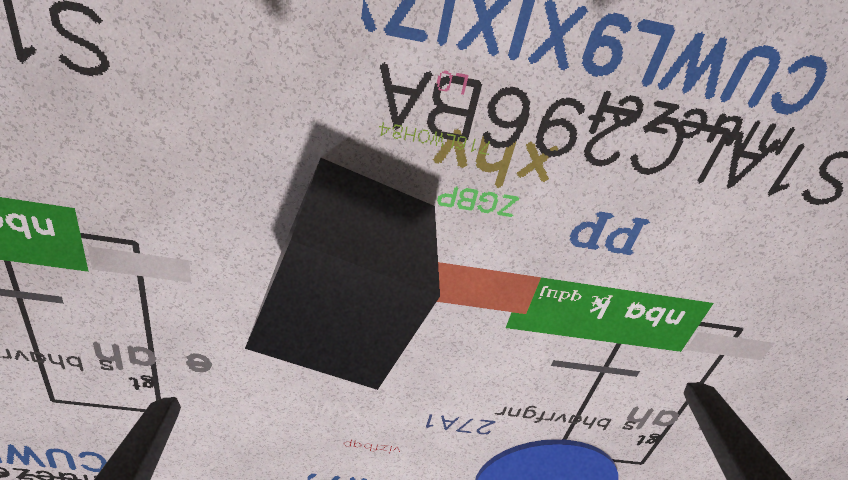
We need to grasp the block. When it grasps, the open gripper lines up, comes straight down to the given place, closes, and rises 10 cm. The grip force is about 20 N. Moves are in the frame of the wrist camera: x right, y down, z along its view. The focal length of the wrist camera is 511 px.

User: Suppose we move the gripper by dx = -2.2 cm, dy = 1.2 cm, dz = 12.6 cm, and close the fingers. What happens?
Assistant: It slips out as the fingers close.

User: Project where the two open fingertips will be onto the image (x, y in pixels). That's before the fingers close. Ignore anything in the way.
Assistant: (266, 338) and (489, 331)

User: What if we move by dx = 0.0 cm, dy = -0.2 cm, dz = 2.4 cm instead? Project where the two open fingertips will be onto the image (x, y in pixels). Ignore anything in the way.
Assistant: (225, 364) and (634, 352)

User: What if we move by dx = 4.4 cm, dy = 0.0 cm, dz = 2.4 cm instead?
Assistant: (408, 370) and (816, 359)

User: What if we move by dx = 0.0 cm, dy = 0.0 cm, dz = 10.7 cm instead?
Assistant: (305, 318) and (550, 311)

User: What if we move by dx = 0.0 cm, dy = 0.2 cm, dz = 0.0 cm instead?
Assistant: (179, 413) and (685, 398)
